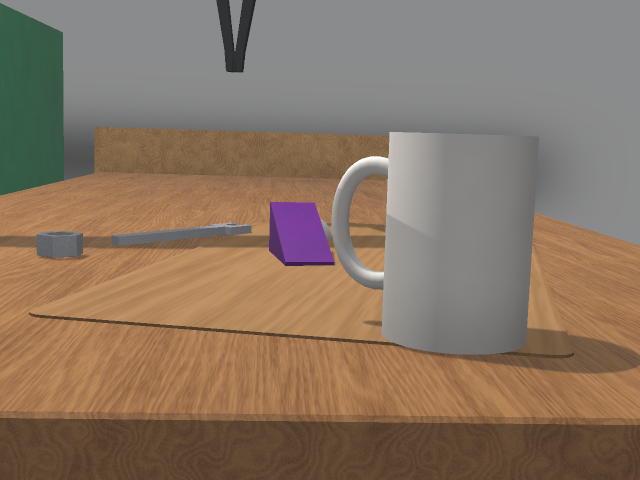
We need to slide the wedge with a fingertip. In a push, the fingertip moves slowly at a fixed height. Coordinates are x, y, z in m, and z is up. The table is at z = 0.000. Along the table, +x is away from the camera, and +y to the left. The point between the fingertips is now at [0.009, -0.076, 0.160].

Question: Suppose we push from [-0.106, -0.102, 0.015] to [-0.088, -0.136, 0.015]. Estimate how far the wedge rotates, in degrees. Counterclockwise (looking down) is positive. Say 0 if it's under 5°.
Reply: -31
